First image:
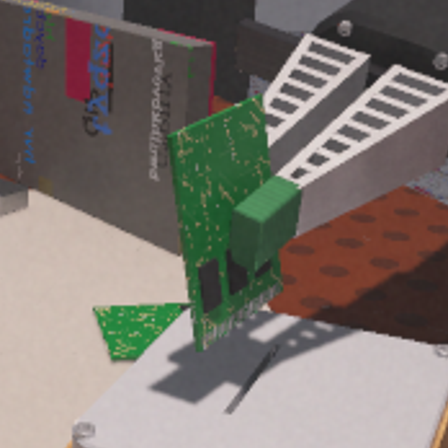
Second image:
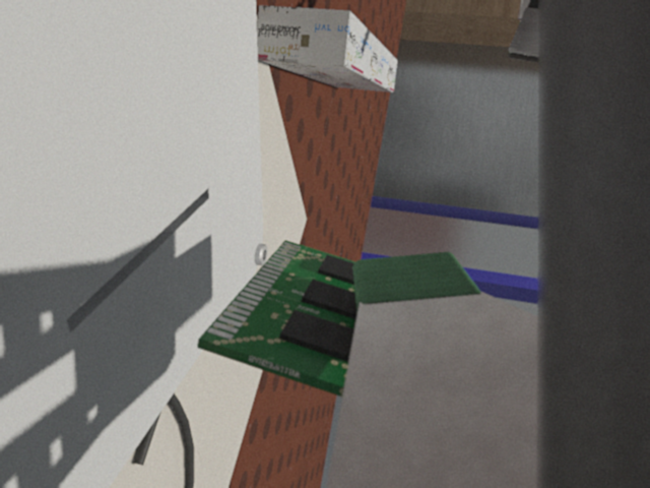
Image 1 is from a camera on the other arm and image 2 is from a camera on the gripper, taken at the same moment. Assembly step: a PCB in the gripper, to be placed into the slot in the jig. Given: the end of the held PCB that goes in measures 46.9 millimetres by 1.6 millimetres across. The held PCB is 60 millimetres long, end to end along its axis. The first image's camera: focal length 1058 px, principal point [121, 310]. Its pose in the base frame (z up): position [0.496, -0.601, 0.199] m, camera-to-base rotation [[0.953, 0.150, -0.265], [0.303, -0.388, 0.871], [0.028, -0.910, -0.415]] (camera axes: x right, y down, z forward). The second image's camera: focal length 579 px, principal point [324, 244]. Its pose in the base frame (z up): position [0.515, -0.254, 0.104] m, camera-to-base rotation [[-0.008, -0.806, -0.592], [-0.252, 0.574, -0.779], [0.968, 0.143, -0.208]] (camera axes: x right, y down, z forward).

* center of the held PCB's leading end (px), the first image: [241, 320]
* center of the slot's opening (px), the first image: [254, 376]
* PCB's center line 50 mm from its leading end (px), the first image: [221, 149]
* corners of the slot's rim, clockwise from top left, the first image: [274, 343], [282, 345], [231, 414], [223, 412]
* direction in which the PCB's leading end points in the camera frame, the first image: [0.15, 0.93, 0.35]
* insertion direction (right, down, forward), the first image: [-0.03, 0.91, 0.41]
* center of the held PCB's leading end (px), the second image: [249, 282]
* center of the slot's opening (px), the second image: [152, 246]
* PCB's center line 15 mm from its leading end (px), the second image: [330, 308]
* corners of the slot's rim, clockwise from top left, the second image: [66, 319], [208, 187], [209, 198], [70, 333]
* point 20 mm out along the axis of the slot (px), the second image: [258, 263]
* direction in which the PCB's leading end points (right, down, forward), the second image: [-0.95, -0.30, 0.10]
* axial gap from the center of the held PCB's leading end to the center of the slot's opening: 18 mm
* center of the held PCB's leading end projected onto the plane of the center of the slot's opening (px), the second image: [158, 267]
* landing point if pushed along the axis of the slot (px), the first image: [237, 374]

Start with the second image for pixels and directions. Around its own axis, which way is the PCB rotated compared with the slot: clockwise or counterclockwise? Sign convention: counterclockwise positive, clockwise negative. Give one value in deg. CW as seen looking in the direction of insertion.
-11.7

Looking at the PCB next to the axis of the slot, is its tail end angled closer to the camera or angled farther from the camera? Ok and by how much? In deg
farther, 6.7 degrees

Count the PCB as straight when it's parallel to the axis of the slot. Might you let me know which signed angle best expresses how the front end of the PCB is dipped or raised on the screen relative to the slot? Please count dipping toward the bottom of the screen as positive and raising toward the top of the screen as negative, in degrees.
-8.5°

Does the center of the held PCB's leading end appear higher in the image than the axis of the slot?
no

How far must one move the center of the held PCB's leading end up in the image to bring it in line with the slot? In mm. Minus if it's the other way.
3

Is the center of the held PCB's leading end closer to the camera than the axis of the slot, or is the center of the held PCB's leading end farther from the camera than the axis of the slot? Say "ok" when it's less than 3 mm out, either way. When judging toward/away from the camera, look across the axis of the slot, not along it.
farther

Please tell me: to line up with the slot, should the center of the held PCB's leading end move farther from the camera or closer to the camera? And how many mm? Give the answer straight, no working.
closer, 4 mm

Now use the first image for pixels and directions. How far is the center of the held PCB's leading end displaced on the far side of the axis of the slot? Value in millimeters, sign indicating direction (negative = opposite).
0
